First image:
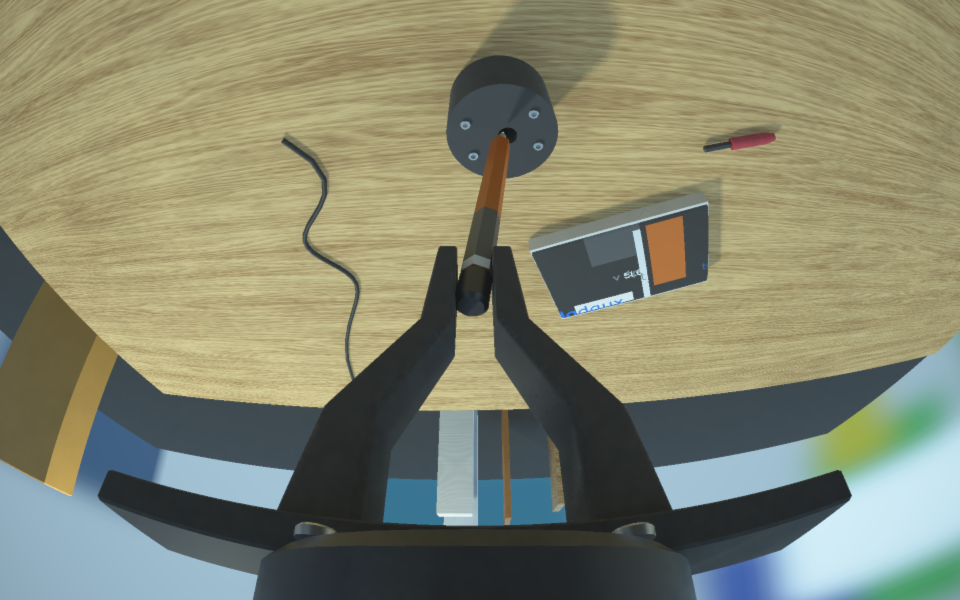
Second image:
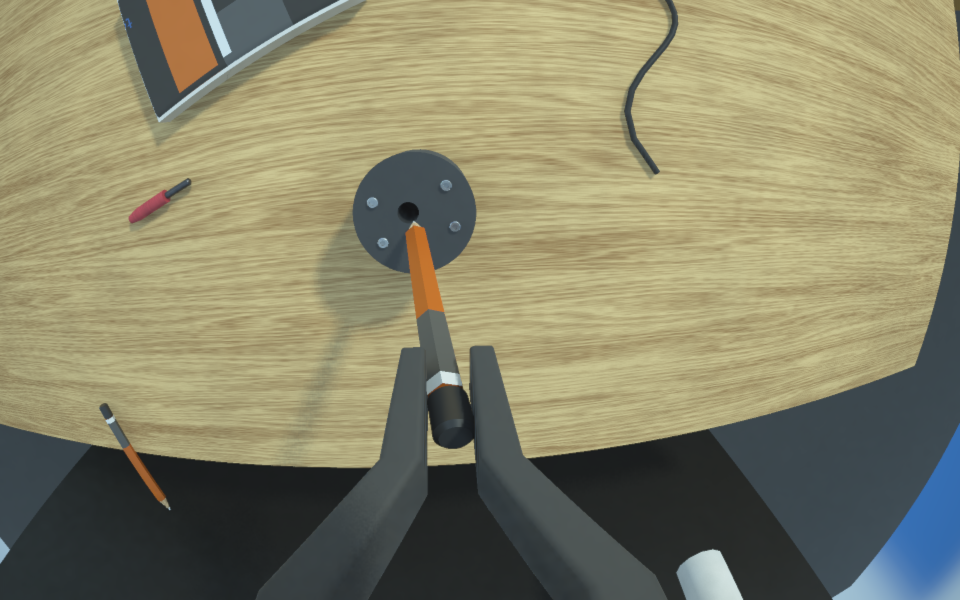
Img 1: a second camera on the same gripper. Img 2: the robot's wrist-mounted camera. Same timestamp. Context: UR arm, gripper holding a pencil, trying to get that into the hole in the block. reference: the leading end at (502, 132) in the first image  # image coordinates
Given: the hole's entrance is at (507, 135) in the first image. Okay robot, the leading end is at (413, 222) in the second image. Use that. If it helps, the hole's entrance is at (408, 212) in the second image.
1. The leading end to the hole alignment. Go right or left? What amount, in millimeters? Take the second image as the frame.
left, 2.4 mm
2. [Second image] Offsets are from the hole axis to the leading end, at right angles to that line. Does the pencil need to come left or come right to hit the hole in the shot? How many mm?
Left, 2.4 mm
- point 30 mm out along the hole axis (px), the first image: (512, 175)
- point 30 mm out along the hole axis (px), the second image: (400, 228)
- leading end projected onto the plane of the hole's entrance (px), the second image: (414, 220)
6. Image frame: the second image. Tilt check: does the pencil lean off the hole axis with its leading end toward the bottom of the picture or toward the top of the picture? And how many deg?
up, 9°
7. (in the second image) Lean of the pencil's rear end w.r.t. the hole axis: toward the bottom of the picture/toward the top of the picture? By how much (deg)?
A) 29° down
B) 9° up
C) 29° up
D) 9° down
D
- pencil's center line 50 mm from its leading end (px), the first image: (492, 186)
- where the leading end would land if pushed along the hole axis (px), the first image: (502, 129)
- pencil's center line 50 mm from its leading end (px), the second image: (425, 284)
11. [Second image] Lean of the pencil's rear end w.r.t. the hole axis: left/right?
right
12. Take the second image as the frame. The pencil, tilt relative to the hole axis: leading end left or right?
left
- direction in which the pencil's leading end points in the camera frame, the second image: [-0.19, -0.49, 0.85]
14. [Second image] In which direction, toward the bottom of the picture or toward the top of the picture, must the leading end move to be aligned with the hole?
up
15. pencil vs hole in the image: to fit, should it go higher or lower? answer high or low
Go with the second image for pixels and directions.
high
